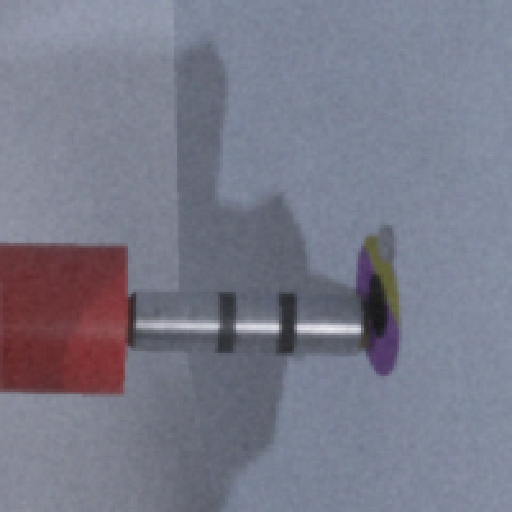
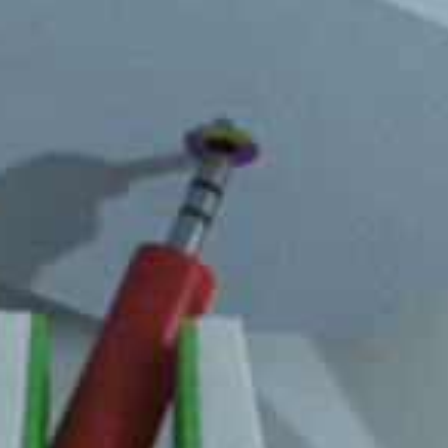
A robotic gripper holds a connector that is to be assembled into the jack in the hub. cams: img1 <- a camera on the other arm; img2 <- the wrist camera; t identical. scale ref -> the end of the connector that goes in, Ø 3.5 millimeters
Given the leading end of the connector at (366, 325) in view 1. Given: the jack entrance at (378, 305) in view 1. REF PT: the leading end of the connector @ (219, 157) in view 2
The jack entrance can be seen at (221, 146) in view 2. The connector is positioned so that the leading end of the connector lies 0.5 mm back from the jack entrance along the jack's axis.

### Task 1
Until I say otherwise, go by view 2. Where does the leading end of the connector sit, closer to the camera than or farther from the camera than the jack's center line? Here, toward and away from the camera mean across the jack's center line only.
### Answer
farther
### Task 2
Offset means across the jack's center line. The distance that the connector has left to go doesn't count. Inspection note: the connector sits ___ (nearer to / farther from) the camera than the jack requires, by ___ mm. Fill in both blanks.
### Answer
Farther from, 2 mm
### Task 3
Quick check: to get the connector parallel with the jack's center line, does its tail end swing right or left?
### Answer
right
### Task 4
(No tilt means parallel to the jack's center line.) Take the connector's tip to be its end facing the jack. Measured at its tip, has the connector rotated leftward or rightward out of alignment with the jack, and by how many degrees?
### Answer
Rightward, 11.4°
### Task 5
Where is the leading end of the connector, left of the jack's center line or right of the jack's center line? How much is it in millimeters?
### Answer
0 mm
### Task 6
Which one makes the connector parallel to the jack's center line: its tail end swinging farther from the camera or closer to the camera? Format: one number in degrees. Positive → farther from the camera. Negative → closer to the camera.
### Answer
-0.3
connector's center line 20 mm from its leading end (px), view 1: (22, 318)
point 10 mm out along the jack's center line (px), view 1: (208, 325)
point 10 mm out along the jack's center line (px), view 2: (208, 228)
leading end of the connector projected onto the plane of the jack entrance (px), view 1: (374, 324)
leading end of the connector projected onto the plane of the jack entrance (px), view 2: (219, 153)
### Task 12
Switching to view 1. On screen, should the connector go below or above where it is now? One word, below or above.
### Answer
above
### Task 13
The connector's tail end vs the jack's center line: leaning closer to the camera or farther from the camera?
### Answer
farther
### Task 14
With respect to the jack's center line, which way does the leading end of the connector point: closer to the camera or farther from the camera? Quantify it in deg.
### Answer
closer, 8.3 degrees
